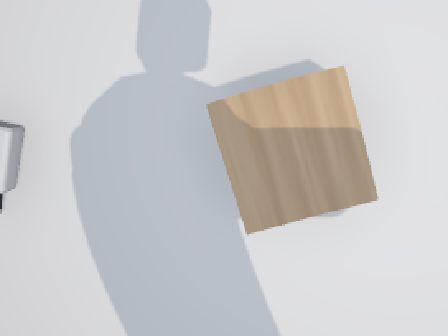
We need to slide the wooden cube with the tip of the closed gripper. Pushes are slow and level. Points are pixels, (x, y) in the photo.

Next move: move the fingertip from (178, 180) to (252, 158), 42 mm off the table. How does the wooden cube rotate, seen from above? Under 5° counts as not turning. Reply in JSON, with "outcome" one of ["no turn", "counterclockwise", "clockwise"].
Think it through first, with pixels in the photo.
In the photo, it goes mostly right.
The center of mass is at (294, 144).
The push's line passes through the center of mass.
Pushing right, through the center of mass, slides it with almost no turn.
Answer: {"outcome": "no turn"}
